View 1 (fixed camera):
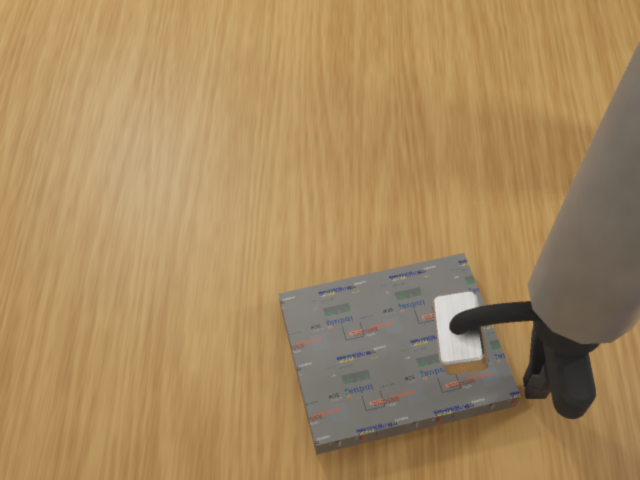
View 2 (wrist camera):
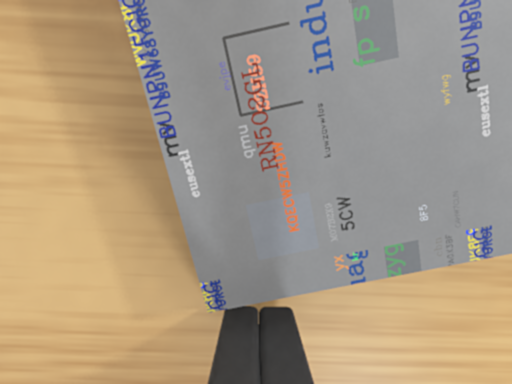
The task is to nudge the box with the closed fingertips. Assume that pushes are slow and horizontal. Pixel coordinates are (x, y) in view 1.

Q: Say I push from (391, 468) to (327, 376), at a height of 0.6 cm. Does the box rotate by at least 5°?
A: Yes
